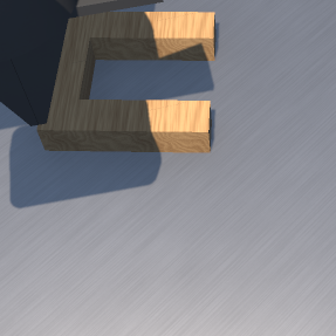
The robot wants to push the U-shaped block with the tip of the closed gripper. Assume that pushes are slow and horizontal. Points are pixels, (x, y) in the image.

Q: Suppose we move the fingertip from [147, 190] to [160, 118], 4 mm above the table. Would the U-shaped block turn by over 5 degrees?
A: Yes.
